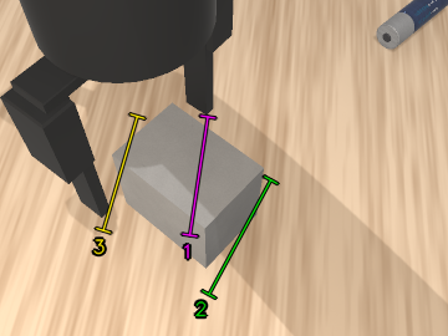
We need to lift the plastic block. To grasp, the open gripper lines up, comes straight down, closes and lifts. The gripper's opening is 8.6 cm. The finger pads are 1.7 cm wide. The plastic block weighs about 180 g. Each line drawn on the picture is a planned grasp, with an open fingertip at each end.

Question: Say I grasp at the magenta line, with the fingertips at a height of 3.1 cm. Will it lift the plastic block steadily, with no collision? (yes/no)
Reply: no
